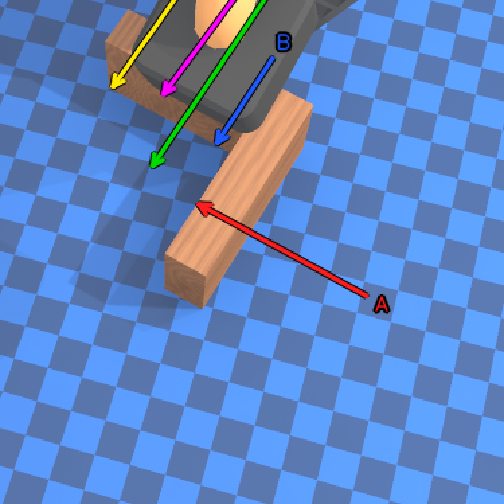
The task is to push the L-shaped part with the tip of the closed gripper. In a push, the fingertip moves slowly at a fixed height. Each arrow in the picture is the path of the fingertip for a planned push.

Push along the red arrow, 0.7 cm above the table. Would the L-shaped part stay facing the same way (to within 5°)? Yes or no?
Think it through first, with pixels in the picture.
The push goes from (366, 295) to (199, 204).
In the picture, it goes mostly left.
The center of mass is at (215, 146). Projected to the push's height, it's at (214, 158).
The push's line passes below the center of mass.
Pushing left, below the center of mass, turns it clockwise.
Answer: No
